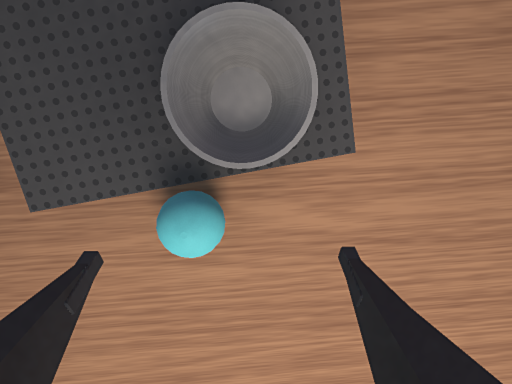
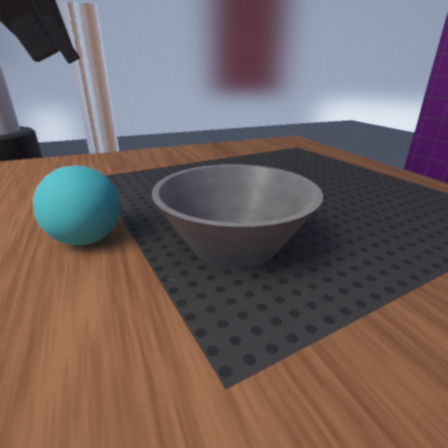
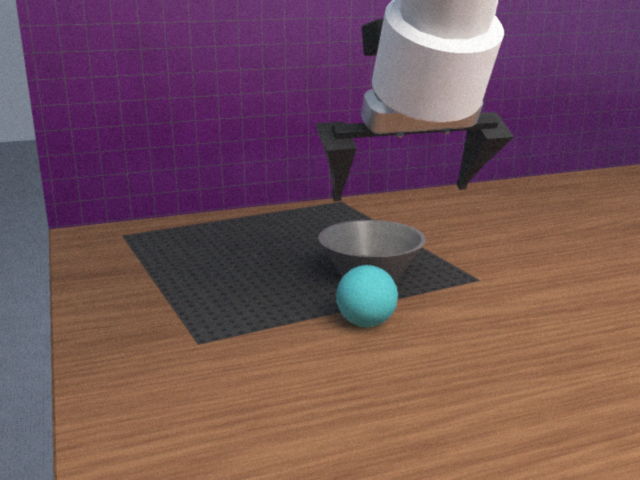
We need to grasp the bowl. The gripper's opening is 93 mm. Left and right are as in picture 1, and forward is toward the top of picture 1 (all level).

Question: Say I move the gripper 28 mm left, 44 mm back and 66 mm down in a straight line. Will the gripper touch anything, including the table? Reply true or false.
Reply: false
